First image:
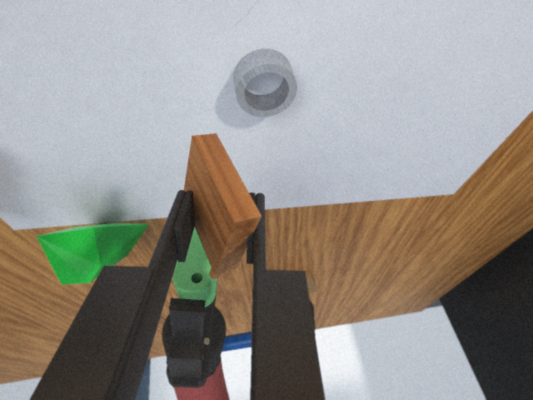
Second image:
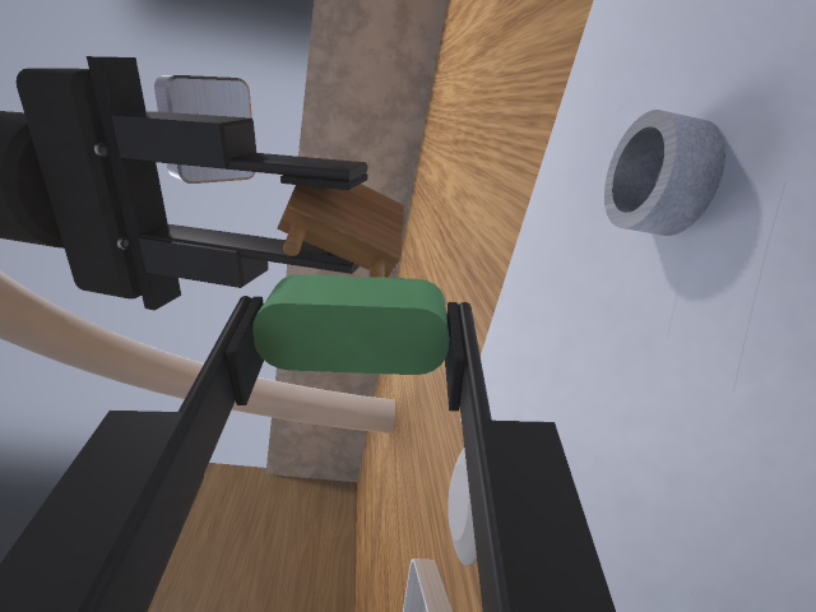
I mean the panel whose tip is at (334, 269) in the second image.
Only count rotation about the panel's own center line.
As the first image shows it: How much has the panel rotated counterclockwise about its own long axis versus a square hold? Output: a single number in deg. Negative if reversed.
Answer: 27
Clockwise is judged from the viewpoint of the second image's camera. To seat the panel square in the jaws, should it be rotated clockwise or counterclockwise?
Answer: Counterclockwise
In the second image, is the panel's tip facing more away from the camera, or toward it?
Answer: Toward
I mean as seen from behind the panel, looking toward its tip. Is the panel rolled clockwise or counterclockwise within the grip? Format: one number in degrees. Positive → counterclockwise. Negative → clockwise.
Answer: 27
